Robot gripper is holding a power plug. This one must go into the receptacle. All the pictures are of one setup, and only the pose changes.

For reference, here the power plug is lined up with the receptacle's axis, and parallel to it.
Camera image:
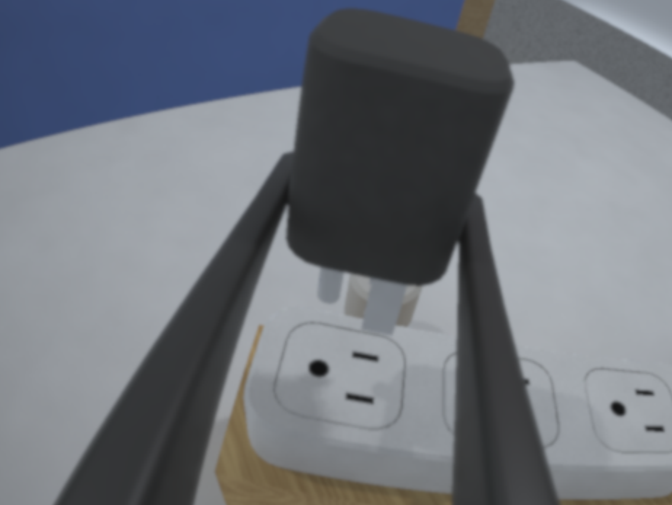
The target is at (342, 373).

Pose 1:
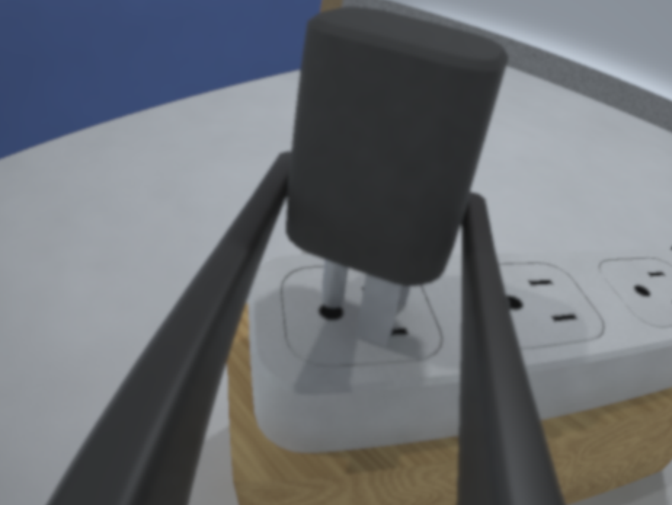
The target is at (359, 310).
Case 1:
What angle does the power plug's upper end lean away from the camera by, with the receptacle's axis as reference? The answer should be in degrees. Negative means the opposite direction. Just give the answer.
0.0
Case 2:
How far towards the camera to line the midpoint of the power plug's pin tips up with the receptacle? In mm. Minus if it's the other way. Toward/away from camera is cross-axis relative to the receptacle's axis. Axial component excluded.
-0.2
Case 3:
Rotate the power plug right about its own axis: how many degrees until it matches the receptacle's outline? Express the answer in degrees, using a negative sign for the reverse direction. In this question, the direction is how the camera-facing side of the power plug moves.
31.2
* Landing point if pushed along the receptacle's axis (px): (358, 311)
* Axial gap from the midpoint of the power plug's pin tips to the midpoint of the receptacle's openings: 0.1 mm

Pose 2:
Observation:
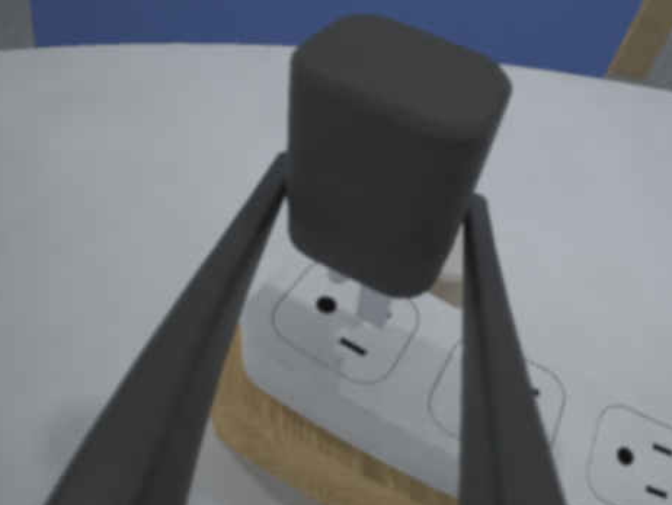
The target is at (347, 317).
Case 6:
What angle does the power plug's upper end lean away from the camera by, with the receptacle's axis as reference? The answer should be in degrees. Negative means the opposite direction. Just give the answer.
-4.8
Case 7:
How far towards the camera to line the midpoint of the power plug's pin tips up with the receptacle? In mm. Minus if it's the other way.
-1.2
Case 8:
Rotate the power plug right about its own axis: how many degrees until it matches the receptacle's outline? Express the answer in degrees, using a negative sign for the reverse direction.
-2.8
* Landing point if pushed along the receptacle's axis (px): (352, 322)
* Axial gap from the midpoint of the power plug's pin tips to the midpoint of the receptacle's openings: 14.0 mm

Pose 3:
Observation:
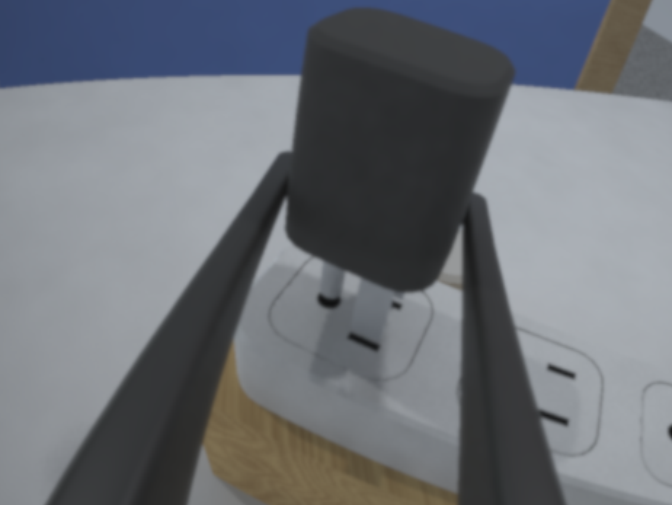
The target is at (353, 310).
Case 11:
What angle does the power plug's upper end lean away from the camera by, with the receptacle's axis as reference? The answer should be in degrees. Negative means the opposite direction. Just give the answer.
0.0
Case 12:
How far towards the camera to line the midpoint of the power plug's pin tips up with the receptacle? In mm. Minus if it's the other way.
0.2
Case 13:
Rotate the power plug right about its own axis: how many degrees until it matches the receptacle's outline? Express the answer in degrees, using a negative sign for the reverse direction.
0.0
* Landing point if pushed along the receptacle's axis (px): (354, 310)
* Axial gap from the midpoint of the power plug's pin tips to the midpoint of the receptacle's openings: 2.5 mm

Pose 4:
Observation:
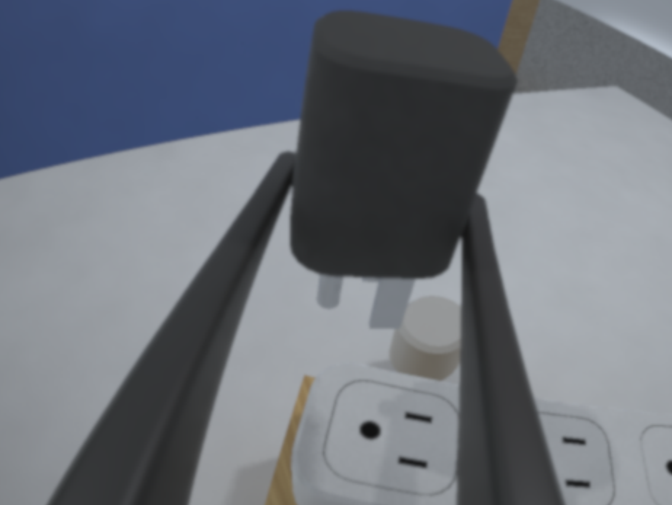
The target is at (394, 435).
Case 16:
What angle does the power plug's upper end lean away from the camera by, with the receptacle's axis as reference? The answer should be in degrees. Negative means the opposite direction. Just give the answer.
-1.1
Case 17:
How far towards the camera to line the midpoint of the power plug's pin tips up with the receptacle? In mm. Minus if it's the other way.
11.6
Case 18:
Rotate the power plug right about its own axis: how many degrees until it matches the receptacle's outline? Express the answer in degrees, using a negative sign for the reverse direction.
-18.0
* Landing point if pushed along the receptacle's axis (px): (343, 382)
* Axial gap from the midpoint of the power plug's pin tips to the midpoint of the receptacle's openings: 30.4 mm

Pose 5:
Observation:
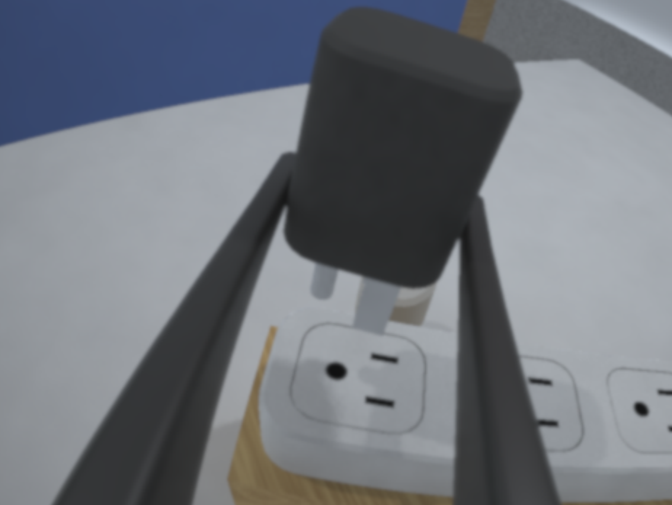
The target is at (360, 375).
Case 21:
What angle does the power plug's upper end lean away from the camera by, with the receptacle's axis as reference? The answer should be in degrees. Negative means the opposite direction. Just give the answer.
0.0
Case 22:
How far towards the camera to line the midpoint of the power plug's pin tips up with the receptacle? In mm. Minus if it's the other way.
2.5
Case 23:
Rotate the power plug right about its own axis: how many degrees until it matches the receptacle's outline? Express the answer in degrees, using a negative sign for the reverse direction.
2.2
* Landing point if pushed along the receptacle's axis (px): (337, 361)
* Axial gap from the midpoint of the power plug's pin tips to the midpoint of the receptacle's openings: 22.6 mm

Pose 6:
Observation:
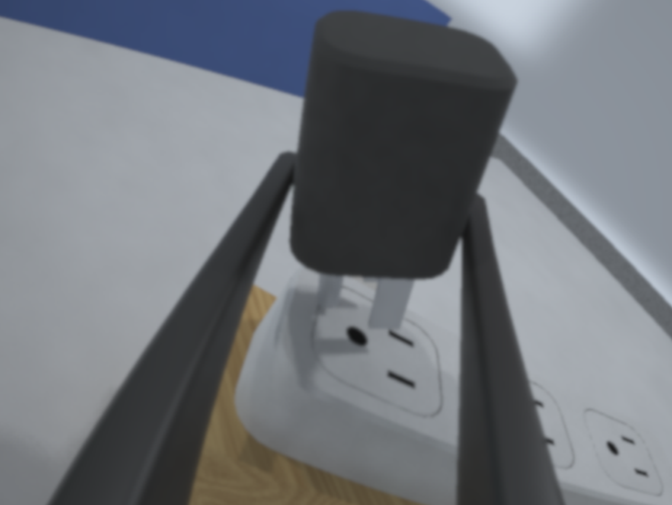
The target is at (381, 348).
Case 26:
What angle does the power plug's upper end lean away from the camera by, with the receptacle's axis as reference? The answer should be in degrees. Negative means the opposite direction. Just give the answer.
-18.9
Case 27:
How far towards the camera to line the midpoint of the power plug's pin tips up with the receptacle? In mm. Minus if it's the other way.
0.9
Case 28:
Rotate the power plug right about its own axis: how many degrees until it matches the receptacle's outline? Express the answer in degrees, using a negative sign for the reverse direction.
-12.2
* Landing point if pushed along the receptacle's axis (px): (345, 315)
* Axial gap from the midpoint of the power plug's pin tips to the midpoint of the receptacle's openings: 4.1 mm

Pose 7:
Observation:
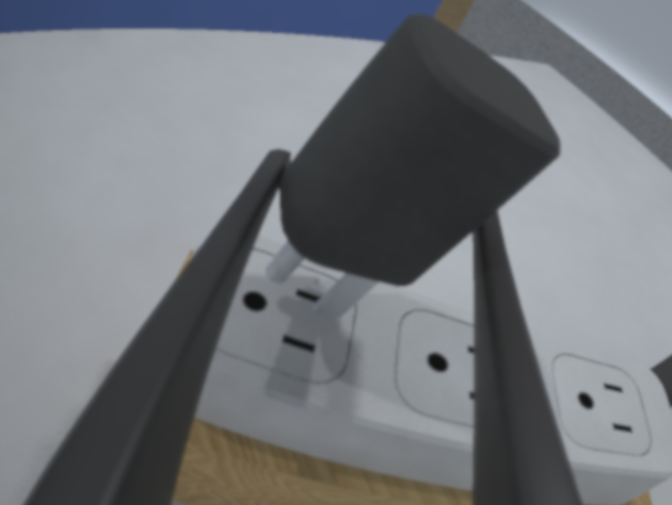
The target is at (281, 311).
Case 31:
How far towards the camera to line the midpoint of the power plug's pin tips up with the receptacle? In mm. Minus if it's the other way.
4.8
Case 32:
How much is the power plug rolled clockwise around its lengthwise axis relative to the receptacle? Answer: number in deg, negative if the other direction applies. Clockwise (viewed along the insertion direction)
-19.6
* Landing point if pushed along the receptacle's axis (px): (294, 297)
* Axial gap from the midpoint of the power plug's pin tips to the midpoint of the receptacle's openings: 5.5 mm
